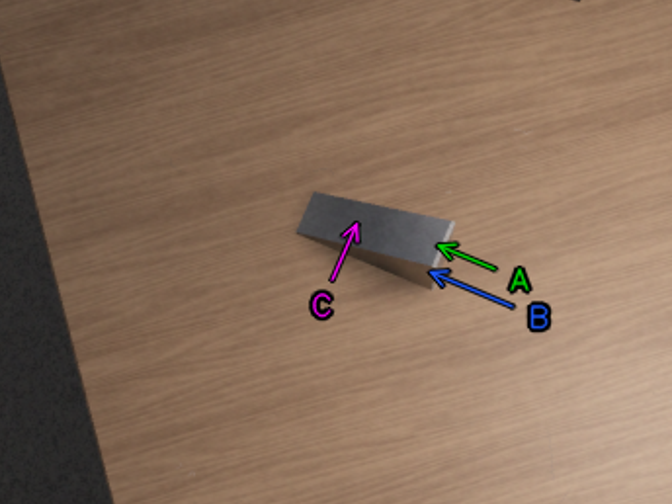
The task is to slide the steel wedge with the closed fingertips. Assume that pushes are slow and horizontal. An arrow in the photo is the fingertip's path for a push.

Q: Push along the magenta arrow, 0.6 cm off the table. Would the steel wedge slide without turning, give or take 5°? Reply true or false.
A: false
